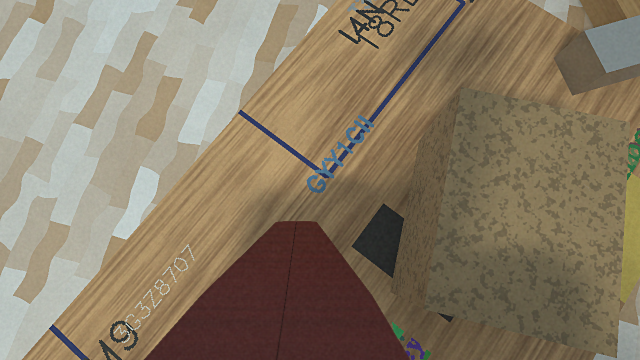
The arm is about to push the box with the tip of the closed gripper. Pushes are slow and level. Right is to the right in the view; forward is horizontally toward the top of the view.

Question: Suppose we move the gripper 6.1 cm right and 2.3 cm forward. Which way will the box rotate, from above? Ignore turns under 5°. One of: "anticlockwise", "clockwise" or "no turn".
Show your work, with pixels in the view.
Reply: The push goes from (296, 224) to (470, 160).
In the view, it goes mostly right.
The center of mass is at (491, 220). Projected to the push's height, it's at (520, 213).
The push's line passes above the center of mass.
Pushing right, above the center of mass, turns it clockwise.
Answer: clockwise
